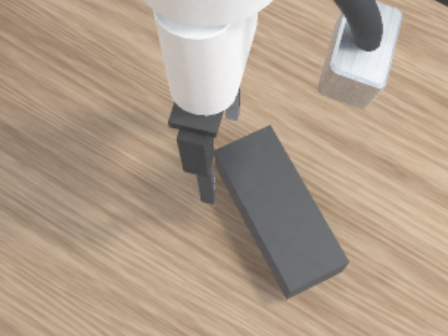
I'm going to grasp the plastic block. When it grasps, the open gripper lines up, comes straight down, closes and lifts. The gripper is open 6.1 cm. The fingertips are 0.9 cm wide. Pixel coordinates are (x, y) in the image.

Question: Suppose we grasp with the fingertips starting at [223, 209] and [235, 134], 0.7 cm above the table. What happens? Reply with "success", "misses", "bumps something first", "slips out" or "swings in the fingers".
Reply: slips out
